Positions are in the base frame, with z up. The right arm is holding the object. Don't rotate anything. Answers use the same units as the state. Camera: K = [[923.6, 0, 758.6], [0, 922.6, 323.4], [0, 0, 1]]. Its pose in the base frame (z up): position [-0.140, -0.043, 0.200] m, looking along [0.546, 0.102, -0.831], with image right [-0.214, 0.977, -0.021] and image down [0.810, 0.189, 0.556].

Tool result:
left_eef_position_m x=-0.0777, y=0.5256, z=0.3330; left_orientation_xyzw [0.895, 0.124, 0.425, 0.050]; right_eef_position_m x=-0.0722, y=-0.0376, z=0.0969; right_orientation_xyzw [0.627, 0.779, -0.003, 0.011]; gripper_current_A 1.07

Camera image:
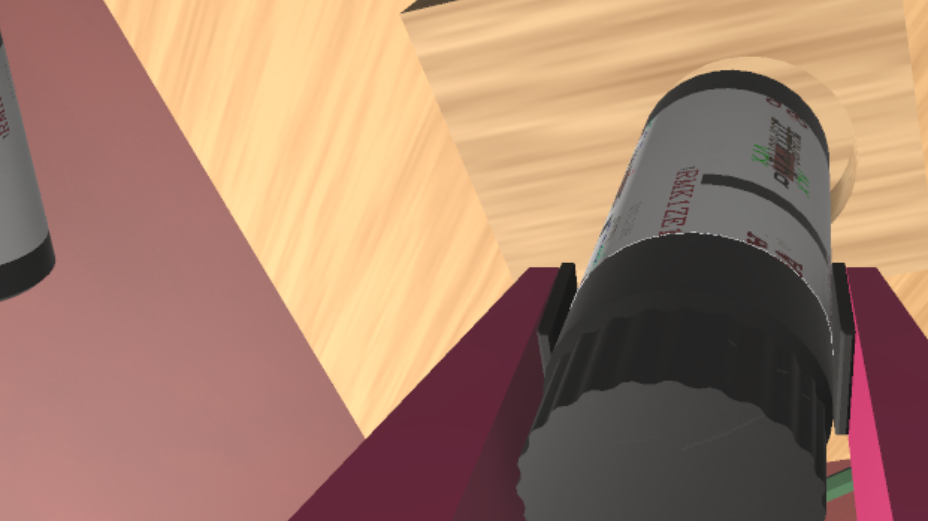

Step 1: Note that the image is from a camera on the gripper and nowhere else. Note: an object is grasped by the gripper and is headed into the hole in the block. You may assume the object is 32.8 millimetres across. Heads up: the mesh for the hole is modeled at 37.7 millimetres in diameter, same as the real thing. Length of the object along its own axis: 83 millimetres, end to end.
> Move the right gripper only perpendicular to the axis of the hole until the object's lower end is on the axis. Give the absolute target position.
x=-0.0716, y=-0.0347, z=0.0969

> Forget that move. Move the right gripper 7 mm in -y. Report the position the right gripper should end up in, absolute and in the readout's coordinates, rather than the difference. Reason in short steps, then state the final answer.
Now at x=-0.0722, y=-0.0376, z=0.0969
Move by x=0.0000, y=-0.0070, z=0.0000
x: -0.0722 + 0.0000 = -0.0722
y: -0.0376 - 0.0070 = -0.0446
z: 0.0969 + 0.0000 = 0.0969
=> x=-0.0722, y=-0.0446, z=0.0969
